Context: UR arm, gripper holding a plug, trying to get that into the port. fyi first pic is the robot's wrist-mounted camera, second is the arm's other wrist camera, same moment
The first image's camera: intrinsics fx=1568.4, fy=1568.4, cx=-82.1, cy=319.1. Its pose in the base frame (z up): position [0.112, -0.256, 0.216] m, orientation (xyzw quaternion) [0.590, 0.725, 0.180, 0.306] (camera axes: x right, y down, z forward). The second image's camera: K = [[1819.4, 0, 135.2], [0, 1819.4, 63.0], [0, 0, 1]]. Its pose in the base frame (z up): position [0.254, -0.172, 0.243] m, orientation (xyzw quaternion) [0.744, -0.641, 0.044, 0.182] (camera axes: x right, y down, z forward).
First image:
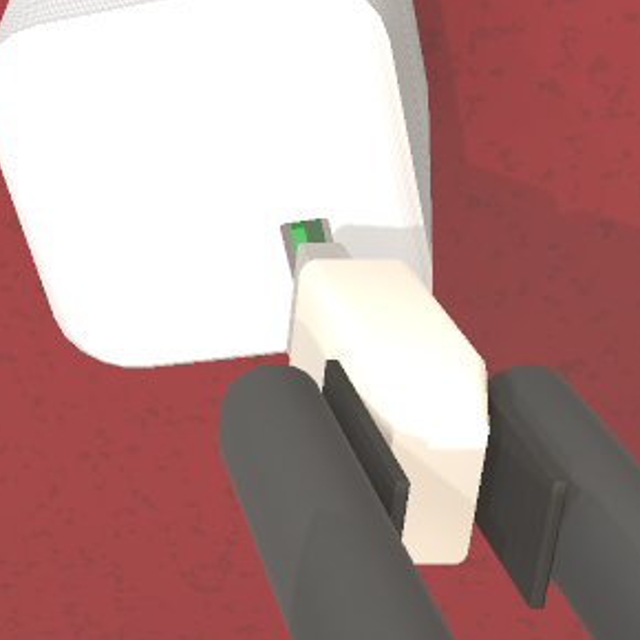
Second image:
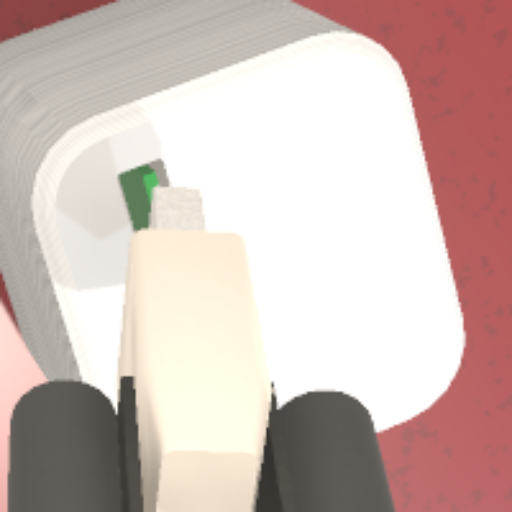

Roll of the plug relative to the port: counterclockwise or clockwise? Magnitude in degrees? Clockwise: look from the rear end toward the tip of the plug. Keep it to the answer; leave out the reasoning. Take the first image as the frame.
clockwise, 18.1°

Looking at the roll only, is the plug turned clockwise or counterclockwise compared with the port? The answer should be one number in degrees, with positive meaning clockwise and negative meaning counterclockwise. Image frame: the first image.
18.1

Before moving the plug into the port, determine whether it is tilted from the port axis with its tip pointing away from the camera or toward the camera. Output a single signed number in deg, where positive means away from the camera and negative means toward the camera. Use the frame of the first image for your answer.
14.7

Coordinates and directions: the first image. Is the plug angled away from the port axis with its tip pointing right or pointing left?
left

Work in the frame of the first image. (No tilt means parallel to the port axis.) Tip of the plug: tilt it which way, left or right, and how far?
14.9° to the right

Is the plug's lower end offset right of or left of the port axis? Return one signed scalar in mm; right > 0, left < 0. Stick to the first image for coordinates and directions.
0
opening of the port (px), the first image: [314, 269]
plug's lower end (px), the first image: [313, 297]
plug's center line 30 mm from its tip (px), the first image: [399, 439]
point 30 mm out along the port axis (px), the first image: [300, 471]
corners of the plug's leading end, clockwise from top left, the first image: [297, 242], [342, 242], [329, 351], [285, 351]
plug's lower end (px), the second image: [171, 239]
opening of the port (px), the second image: [155, 223]
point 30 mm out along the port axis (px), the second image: [268, 331]
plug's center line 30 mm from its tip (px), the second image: [194, 444]
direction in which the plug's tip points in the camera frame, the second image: [-0.05, -0.47, 0.88]
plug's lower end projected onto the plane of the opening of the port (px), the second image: [155, 224]
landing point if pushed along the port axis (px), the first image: [315, 269]

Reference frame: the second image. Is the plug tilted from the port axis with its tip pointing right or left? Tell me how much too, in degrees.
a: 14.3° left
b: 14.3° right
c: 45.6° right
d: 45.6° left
b
